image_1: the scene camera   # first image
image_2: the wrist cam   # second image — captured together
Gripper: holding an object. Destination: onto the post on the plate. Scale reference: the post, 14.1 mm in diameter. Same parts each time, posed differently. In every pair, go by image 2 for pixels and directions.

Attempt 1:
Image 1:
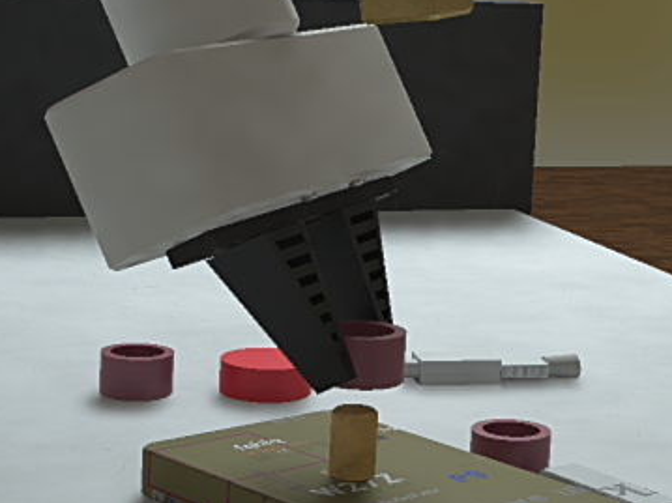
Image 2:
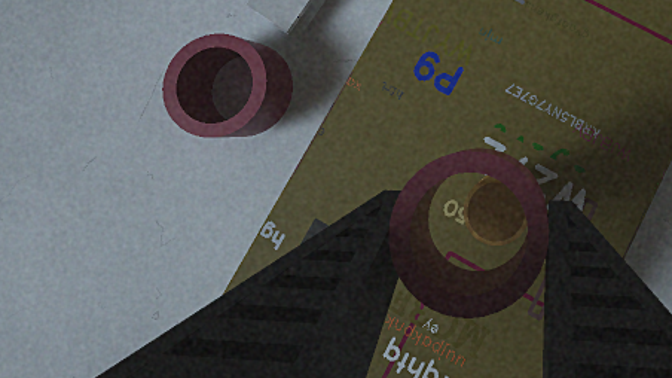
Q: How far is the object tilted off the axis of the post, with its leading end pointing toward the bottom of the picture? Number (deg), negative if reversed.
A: 0
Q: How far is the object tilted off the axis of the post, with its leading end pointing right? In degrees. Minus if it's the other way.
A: 0
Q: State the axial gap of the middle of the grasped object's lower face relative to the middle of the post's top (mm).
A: 8 mm

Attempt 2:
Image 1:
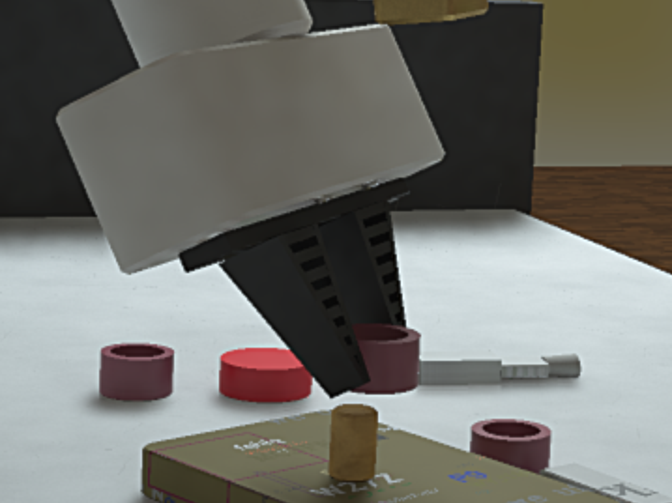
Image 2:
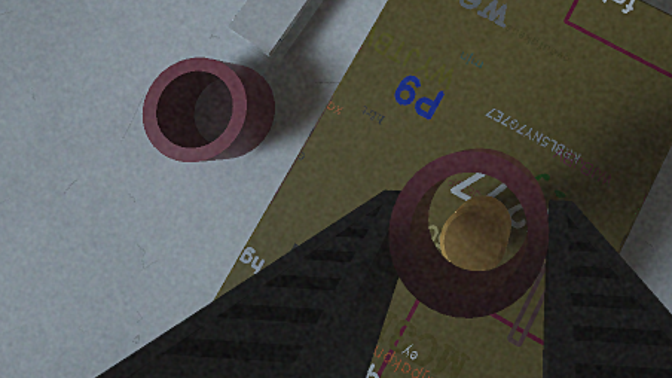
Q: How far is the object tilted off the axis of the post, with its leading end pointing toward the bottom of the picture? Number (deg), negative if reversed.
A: 0
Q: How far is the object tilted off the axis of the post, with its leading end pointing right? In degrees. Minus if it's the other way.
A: 0
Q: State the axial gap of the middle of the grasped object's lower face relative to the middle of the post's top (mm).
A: 9 mm
